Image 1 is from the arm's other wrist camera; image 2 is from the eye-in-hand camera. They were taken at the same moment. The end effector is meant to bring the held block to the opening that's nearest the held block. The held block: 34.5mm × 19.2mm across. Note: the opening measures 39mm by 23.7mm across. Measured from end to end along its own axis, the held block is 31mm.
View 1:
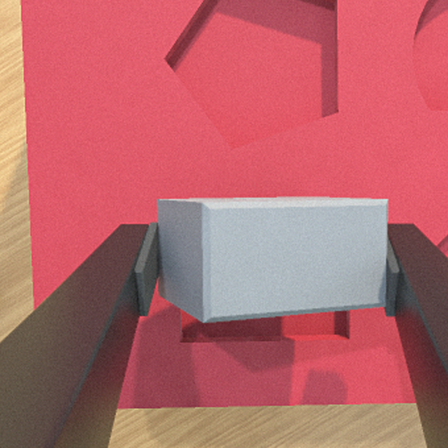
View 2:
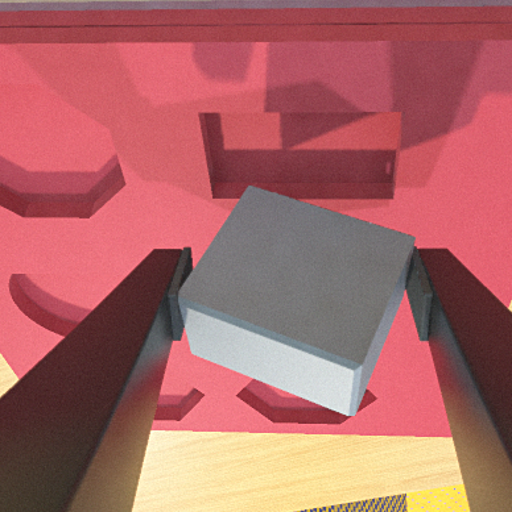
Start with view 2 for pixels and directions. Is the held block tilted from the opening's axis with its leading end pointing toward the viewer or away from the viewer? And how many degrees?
Toward, 1 degree
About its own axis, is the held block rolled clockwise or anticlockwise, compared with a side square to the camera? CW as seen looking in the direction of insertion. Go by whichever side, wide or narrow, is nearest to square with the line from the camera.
Anticlockwise
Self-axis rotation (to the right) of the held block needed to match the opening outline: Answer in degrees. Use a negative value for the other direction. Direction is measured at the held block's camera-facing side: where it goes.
-1
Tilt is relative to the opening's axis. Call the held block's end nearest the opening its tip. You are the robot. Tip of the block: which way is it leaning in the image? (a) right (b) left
a
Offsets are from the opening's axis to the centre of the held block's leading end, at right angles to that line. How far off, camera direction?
12 mm too far from the camera.
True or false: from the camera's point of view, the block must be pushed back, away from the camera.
False
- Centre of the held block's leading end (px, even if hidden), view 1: x=236, y=243
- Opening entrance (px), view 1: x=264, y=290
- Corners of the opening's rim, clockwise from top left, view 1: x=177, y=240, x=349, y=236, x=350, y=339, x=180, y=342
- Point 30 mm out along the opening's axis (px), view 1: x=268, y=318
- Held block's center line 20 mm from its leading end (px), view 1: x=276, y=252
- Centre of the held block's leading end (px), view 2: x=329, y=238
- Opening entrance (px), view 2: x=301, y=158
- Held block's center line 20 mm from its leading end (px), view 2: x=290, y=313
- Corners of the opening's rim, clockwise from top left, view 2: x=198, y=112, x=405, y=112, x=393, y=199, x=212, y=198
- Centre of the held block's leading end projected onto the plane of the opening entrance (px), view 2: x=329, y=199
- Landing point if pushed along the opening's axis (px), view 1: x=237, y=238
